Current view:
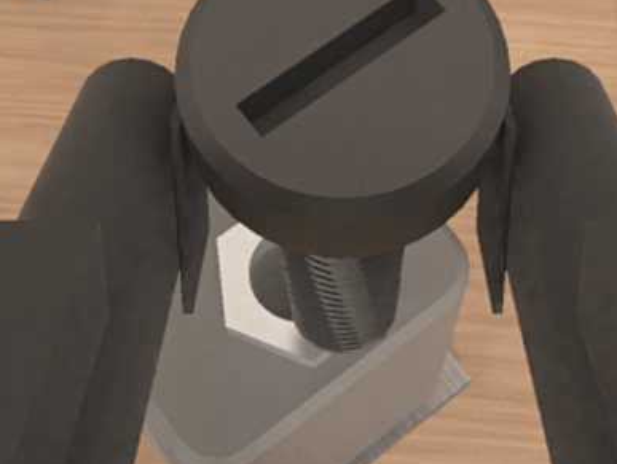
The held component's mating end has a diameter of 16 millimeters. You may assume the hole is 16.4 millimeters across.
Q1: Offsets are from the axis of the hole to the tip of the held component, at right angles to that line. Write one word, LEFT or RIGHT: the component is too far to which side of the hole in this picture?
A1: RIGHT
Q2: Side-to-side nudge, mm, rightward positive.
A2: -6 mm
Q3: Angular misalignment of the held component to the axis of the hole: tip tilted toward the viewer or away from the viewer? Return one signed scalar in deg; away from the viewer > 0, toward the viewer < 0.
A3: 0
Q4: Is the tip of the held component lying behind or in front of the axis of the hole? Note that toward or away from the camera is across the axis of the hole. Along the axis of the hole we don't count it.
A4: In front
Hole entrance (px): (301, 271)
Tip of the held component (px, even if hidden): (342, 303)
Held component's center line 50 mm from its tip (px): (342, 163)
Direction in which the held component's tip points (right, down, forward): [0.00, 0.41, 0.91]
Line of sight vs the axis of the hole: 19 deg
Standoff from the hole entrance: 10 mm
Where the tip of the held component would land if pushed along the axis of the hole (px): (342, 321)
